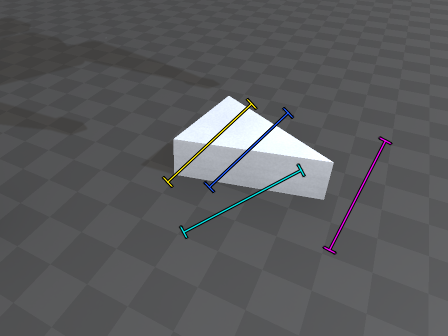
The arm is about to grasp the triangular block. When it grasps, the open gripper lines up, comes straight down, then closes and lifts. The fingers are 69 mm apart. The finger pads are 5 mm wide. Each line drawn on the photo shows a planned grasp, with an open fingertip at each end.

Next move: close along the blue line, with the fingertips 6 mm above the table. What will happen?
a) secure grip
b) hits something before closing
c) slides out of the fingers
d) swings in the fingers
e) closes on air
a
